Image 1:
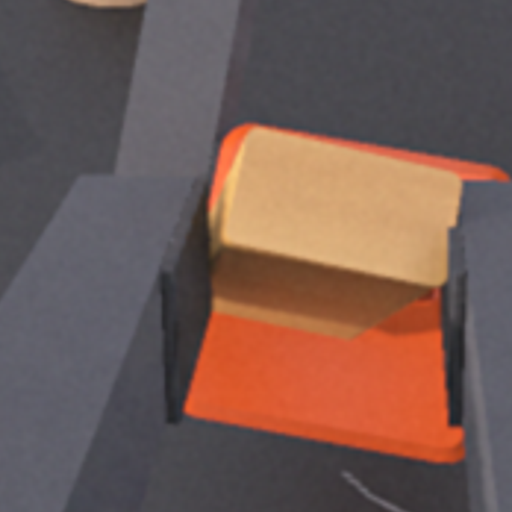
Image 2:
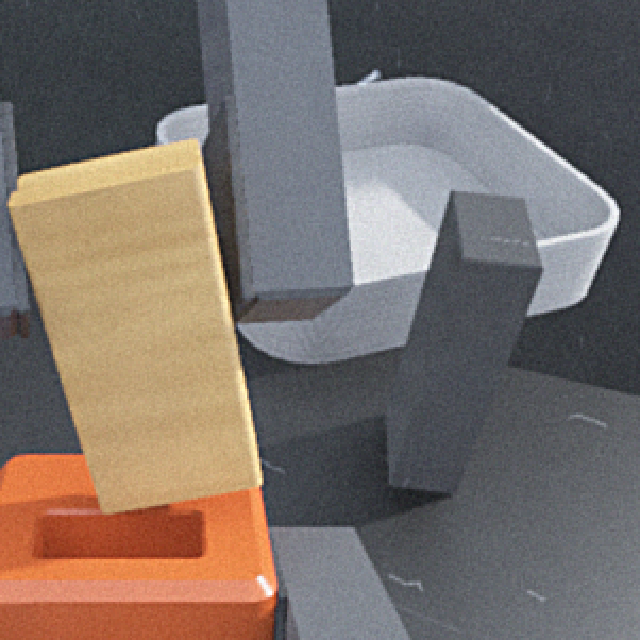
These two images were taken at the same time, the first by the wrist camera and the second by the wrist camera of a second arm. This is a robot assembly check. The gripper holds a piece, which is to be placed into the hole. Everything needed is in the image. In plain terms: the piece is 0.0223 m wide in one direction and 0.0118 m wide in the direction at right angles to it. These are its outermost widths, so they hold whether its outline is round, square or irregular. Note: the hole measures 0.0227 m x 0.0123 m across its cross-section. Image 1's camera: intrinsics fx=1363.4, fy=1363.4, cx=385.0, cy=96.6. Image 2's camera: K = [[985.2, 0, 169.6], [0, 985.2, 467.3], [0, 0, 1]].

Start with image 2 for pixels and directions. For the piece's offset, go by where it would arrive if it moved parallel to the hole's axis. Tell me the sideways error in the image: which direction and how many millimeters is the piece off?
Right, 8.5 mm
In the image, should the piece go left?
Yes
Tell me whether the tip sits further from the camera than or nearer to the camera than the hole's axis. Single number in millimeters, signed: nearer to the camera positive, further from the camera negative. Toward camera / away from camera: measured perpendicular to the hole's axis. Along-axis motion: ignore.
-6.7
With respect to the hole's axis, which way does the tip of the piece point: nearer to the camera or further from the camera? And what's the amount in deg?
6 deg further
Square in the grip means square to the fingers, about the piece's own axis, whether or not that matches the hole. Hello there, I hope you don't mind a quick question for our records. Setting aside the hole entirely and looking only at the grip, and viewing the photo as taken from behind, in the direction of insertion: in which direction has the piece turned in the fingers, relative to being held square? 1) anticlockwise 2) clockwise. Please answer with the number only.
2
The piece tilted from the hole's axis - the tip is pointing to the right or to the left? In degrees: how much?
12 deg right
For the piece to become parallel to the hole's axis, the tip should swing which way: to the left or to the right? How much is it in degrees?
12 deg left
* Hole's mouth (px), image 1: (356, 242)
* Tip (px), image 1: (281, 278)
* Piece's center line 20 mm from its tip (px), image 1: (307, 250)
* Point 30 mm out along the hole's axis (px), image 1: (349, 210)
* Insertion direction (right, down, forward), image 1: [0.01, 0.22, 0.97]
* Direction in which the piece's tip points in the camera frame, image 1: [-0.22, 0.29, 0.93]
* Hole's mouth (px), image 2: (119, 533)
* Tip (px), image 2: (180, 476)
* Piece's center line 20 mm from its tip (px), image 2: (149, 350)
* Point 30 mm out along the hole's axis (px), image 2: (113, 322)
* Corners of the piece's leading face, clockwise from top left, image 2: (104, 467), (255, 440), (262, 486), (100, 515)
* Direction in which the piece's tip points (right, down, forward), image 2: [0.21, 0.82, 0.54]
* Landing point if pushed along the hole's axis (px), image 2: (179, 508)
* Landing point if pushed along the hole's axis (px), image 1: (285, 282)
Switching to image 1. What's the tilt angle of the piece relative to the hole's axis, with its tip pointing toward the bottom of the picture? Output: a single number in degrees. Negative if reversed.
+4
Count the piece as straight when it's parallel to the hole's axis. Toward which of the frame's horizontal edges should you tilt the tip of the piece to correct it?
Toward the top edge
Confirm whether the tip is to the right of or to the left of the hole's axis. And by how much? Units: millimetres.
9.4 mm left
